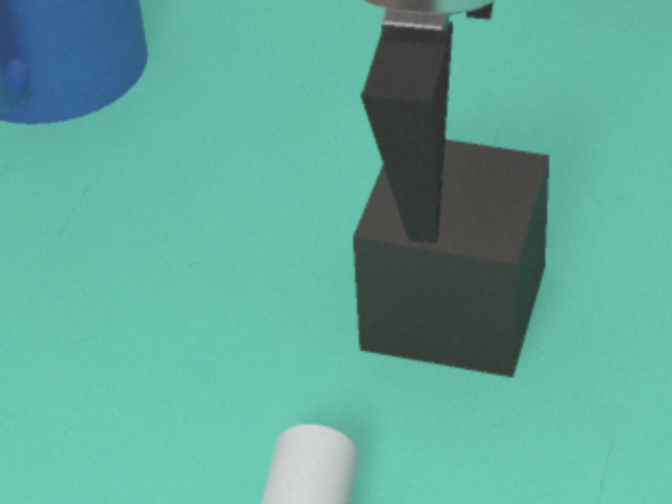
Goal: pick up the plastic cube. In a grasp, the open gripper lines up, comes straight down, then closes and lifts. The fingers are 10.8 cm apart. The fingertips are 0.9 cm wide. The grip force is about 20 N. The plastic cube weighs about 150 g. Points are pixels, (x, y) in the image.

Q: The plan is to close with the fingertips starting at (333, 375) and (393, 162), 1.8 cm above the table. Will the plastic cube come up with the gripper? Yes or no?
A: No
